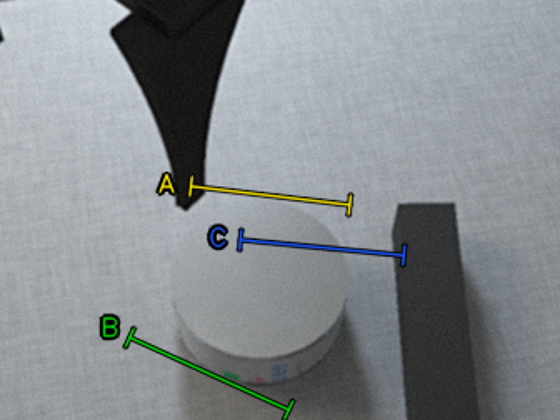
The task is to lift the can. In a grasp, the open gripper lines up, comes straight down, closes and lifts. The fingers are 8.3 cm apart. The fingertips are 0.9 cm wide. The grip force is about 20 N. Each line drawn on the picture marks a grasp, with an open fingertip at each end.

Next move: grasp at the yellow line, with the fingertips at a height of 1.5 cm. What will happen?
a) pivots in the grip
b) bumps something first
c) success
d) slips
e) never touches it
e
